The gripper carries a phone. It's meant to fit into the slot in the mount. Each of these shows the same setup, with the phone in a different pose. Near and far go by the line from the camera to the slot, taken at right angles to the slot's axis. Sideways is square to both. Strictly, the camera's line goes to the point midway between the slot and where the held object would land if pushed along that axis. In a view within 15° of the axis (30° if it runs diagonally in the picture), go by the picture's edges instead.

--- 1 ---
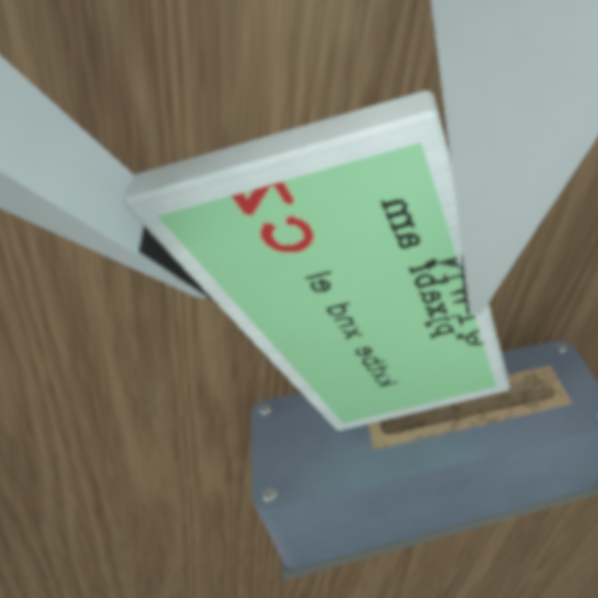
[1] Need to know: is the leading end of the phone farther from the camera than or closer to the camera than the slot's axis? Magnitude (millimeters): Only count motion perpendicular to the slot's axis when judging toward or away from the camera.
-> closer, 5 mm
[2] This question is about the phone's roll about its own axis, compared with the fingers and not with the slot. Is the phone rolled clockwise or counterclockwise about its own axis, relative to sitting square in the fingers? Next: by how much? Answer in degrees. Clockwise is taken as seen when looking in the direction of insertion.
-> counterclockwise, 14°
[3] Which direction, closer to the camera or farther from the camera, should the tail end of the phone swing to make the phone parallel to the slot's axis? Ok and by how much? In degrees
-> farther, 13°
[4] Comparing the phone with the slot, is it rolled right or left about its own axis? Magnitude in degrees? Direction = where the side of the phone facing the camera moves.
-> left, 9°
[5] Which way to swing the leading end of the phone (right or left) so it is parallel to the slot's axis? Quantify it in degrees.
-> left, 12°
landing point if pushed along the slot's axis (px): [422, 415]

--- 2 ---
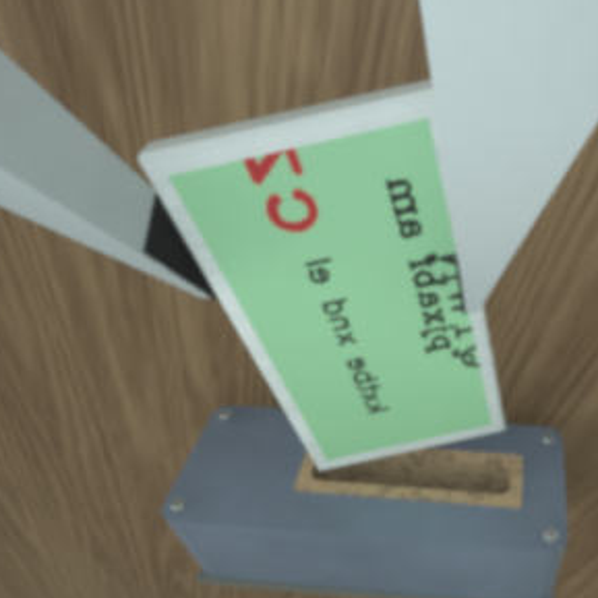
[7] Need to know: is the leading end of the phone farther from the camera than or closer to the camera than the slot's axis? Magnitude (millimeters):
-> farther, 6 mm
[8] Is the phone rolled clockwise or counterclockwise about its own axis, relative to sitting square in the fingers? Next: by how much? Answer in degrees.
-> counterclockwise, 13°
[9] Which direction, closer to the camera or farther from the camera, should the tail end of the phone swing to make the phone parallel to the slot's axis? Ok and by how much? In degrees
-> closer, 4°
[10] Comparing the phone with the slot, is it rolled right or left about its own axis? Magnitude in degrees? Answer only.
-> right, 13°
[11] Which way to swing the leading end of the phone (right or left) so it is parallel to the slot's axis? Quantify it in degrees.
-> left, 10°
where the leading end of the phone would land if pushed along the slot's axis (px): [413, 457]

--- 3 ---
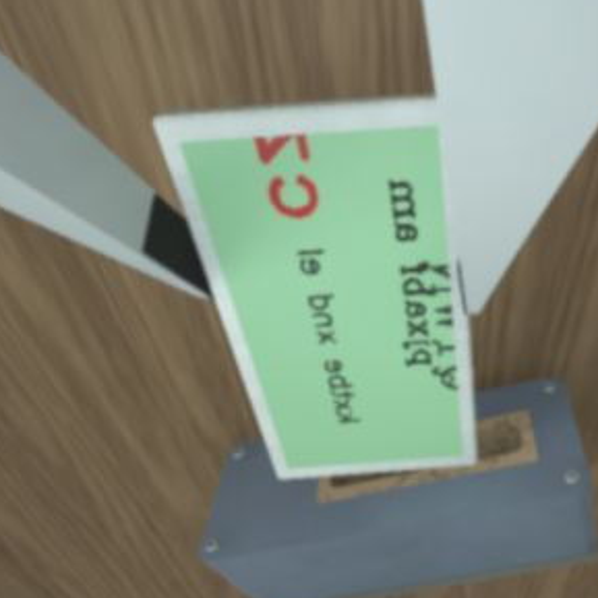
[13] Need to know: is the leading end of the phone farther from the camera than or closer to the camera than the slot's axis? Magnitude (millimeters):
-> closer, 1 mm
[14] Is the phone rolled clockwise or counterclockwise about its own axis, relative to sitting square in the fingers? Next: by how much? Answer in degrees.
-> counterclockwise, 7°
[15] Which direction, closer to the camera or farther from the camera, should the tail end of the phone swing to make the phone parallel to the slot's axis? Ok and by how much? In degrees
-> closer, 5°
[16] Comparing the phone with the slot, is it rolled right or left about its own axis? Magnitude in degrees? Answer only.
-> 0°
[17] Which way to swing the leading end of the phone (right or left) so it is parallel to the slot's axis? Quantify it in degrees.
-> right, 14°
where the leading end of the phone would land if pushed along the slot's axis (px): [387, 477]

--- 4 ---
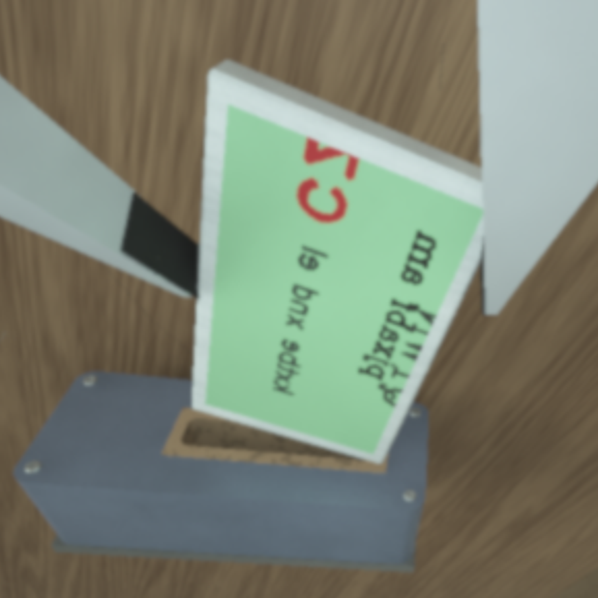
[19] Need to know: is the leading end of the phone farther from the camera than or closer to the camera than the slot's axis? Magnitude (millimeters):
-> closer, 7 mm
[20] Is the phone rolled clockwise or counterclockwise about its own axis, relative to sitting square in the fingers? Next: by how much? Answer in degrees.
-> 0°
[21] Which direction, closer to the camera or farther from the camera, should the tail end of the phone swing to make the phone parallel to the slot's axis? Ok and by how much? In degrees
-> farther, 4°
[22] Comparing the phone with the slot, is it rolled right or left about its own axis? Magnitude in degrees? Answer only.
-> left, 6°
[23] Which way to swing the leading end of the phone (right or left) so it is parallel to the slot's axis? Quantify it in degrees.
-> right, 11°
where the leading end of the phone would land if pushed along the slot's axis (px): [295, 453]

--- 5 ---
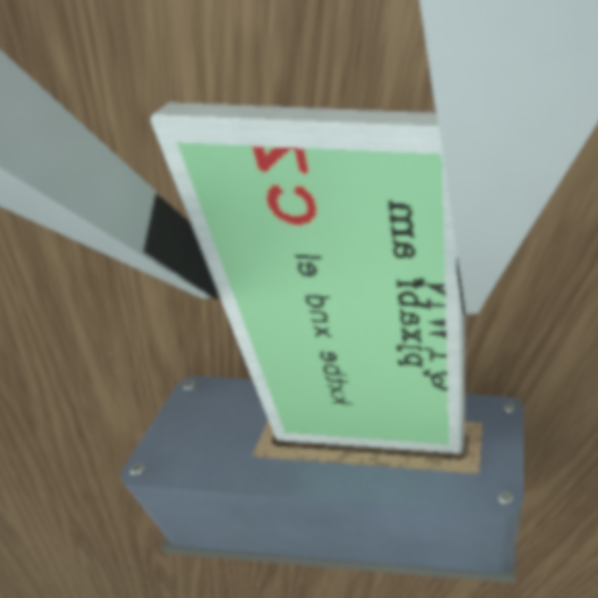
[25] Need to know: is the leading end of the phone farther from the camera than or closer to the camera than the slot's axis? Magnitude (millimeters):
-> 0 mm
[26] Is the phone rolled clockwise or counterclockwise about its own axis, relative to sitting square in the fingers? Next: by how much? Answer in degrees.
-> 0°
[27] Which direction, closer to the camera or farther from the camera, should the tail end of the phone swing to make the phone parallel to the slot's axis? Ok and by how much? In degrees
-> 0°
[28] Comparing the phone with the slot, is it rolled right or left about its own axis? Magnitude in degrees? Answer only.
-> 0°
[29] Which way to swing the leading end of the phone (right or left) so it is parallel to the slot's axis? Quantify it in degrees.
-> 0°
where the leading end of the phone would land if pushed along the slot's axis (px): [371, 438]
